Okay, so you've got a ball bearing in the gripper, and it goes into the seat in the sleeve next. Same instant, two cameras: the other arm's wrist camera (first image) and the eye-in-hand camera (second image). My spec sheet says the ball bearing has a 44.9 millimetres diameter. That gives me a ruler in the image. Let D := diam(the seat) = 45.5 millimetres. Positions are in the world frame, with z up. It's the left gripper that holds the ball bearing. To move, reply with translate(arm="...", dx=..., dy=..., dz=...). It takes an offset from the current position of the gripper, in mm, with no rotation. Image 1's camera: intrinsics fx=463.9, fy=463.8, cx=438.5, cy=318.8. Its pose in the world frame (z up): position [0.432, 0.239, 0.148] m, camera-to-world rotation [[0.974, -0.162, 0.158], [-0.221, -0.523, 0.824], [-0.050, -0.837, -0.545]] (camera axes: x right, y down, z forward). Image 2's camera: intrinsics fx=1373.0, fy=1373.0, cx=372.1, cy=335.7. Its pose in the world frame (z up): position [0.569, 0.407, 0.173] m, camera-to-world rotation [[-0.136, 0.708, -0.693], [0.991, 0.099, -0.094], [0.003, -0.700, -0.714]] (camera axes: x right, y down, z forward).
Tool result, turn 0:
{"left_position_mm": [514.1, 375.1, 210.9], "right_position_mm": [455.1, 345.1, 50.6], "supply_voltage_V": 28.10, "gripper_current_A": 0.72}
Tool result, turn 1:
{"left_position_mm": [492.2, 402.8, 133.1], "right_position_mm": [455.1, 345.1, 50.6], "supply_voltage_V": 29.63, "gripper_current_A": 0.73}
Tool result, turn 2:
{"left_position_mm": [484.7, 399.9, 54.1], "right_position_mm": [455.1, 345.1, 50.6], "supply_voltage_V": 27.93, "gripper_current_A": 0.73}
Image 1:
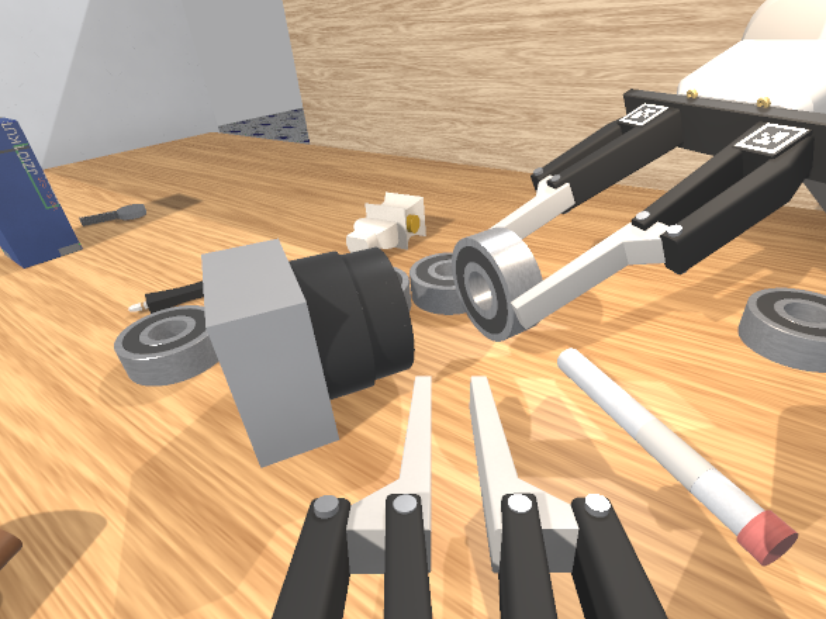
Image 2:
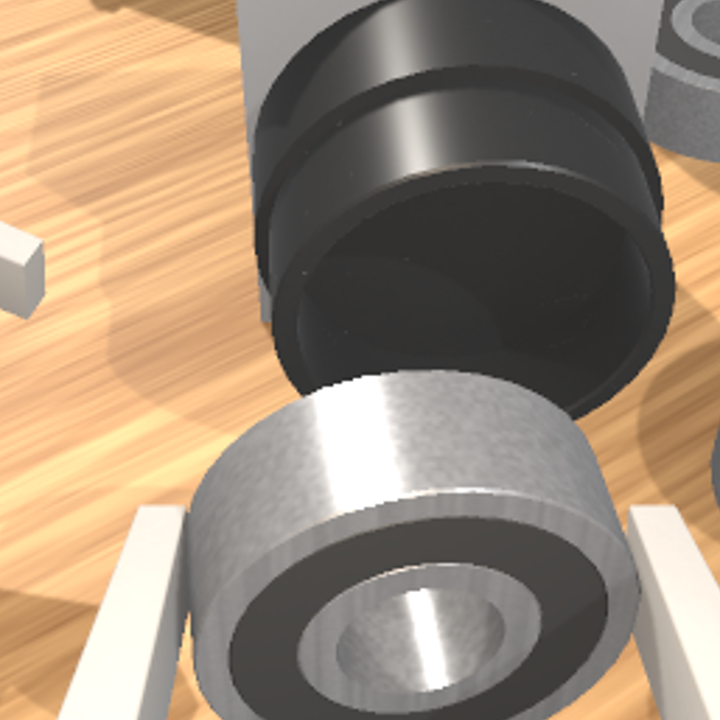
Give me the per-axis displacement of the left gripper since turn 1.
[-7.5, -2.9, -79.0]
